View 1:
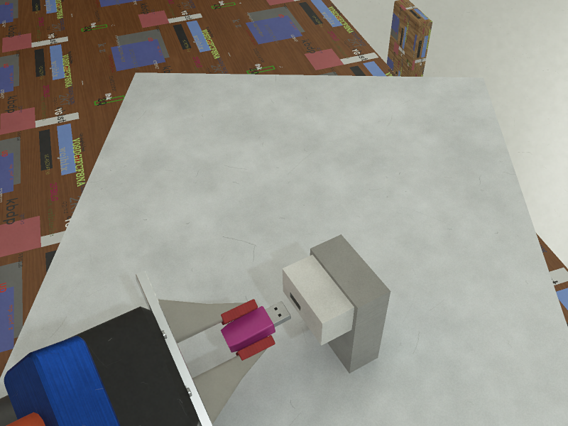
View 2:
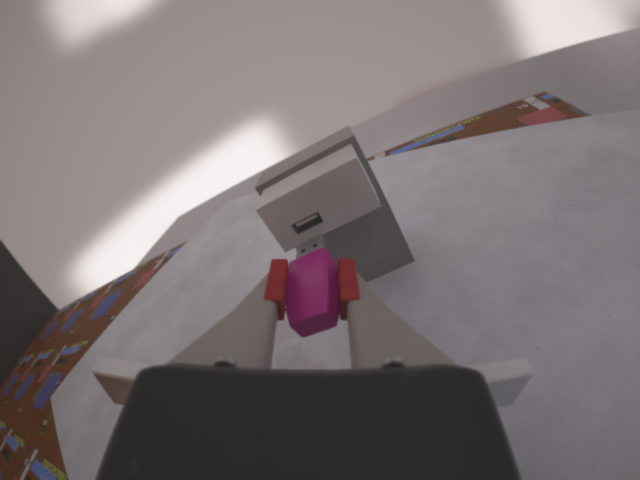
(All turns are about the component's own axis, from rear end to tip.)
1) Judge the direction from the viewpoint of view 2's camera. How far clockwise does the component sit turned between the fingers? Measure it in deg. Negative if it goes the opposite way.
-28.8
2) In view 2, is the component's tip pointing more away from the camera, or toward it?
away
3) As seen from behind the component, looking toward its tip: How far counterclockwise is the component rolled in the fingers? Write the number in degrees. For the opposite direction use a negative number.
28.8
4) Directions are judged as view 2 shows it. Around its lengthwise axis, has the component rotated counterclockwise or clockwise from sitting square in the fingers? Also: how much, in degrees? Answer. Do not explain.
28.8° counterclockwise
